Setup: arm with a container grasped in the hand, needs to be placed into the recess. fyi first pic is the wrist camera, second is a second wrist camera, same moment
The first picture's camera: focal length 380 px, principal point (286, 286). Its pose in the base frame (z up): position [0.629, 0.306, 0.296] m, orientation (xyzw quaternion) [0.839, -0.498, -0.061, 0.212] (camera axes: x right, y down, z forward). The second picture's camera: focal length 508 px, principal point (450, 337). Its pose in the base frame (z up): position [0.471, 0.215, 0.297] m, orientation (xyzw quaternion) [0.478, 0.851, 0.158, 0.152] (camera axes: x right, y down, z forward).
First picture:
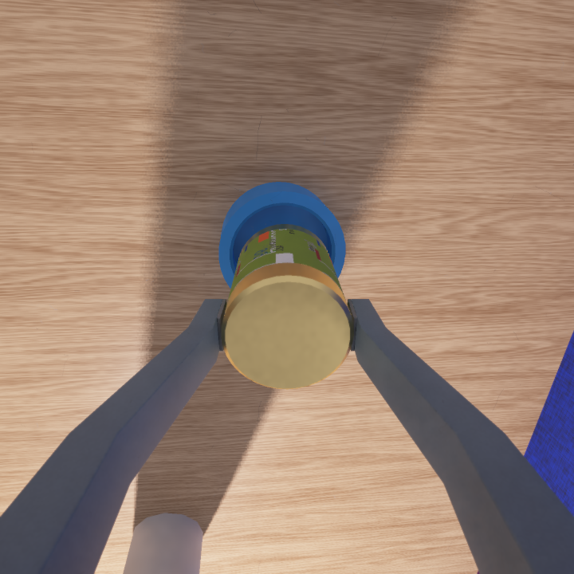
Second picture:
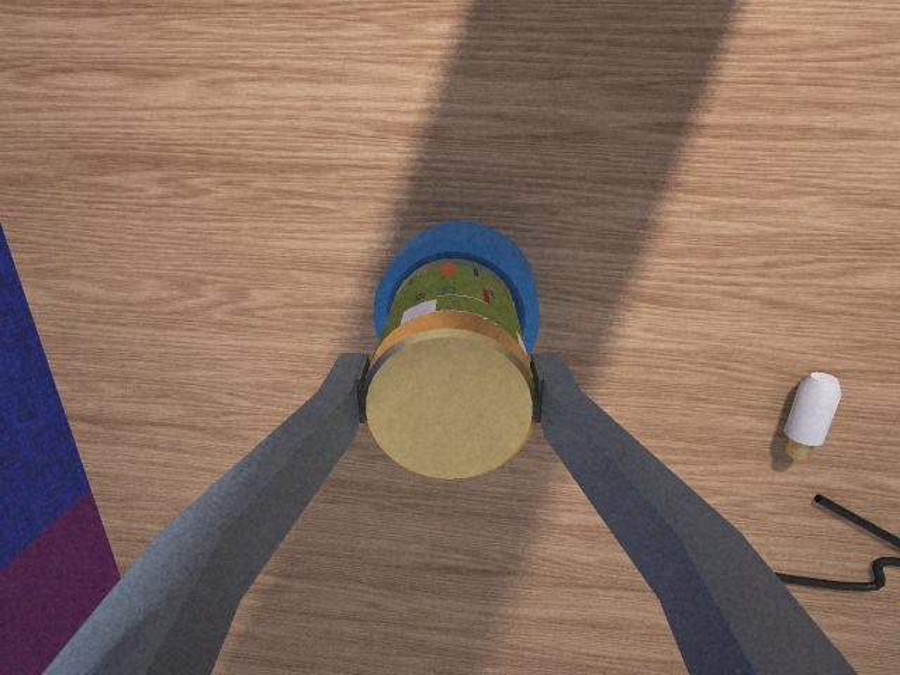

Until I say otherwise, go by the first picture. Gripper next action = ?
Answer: Swing the container's back end 5° right, pivoting on its leading end. Move the container 4.8 mm towards the camera. Then slide it straight in.

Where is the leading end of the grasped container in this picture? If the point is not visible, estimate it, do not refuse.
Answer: (284, 268)

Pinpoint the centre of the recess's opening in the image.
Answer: (283, 255)

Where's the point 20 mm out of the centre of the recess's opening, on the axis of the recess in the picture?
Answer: (286, 267)

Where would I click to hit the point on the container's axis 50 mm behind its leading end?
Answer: (286, 304)

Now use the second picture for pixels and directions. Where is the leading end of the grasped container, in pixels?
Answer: (453, 317)

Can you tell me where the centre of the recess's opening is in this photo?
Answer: (454, 319)

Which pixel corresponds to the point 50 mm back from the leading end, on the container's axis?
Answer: (451, 366)

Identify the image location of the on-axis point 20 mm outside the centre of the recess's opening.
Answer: (450, 336)

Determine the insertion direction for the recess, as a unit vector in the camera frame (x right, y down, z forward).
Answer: [0.11, -0.41, 0.90]

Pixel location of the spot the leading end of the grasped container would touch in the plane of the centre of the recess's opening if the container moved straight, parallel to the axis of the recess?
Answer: (455, 310)

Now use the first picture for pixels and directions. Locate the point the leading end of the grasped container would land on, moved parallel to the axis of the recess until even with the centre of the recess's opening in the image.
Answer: (283, 263)
